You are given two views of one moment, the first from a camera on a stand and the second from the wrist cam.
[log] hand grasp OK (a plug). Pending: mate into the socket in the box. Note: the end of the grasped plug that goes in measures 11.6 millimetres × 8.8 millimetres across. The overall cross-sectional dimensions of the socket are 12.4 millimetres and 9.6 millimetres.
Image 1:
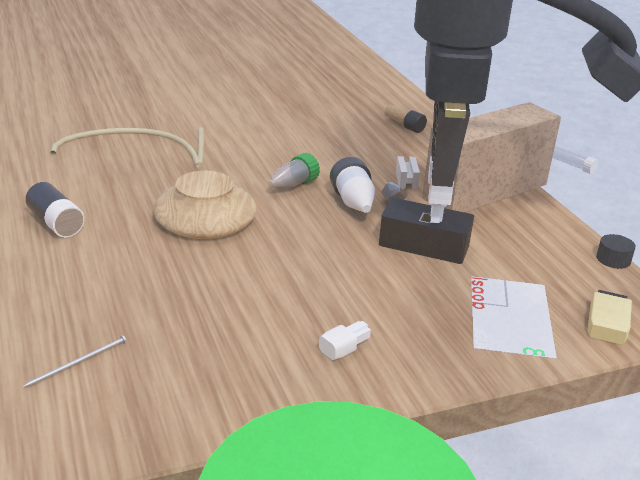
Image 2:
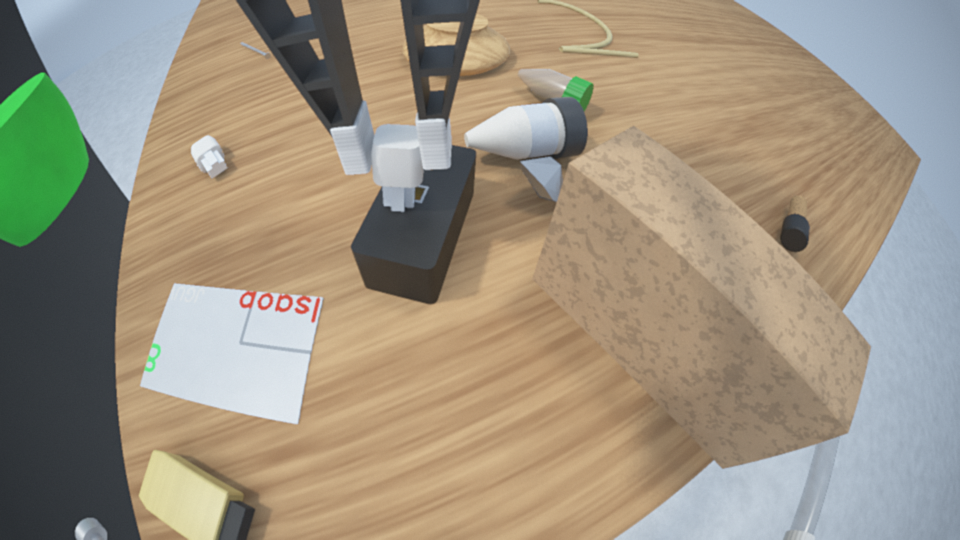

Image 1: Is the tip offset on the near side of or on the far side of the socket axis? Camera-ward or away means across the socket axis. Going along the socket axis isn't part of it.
near side
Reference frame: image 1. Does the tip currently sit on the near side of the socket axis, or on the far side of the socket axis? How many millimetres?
3 mm to the near side
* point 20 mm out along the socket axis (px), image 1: [430, 195]
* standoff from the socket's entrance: 1 mm
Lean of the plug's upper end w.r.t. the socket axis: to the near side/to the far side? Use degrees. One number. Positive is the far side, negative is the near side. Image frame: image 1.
5
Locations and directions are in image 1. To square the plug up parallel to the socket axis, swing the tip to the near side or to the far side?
far side
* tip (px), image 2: [399, 200]
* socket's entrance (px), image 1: [426, 217]
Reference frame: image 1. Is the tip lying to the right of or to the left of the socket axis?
right
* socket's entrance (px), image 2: [408, 191]
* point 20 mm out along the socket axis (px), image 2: [404, 154]
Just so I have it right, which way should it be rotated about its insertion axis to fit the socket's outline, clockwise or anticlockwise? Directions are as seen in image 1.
Clockwise
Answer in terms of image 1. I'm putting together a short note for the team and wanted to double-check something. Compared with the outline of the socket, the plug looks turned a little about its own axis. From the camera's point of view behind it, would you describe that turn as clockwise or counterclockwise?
Counterclockwise
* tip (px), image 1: [434, 219]
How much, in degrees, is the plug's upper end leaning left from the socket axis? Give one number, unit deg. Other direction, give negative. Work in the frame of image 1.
-1
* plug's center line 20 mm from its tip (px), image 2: [398, 164]
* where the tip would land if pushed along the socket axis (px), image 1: [434, 220]
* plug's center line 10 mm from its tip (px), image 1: [436, 208]
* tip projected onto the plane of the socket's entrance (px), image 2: [399, 201]
